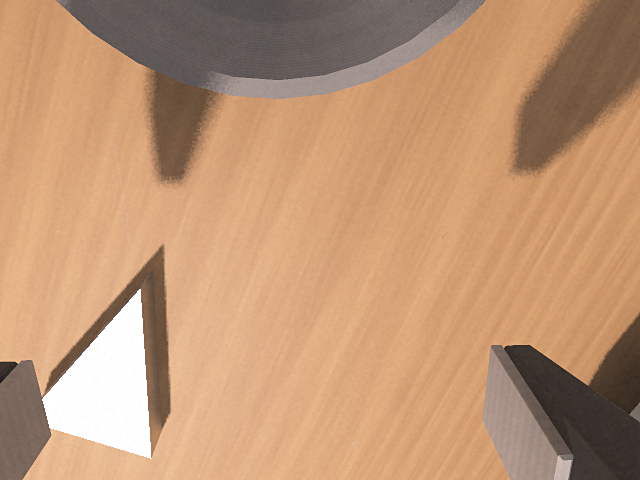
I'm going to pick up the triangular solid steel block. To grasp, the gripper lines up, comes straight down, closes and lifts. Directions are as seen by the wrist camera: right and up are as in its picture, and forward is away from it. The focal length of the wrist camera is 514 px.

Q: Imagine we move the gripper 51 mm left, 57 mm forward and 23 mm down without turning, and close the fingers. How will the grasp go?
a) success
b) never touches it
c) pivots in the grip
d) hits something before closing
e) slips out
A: a
